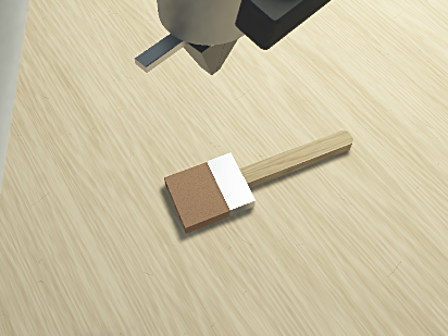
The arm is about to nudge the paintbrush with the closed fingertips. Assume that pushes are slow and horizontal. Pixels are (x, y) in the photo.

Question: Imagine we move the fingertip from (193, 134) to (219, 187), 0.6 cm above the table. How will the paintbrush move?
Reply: It slides, and turns counterclockwise by about 15° (seen from above).
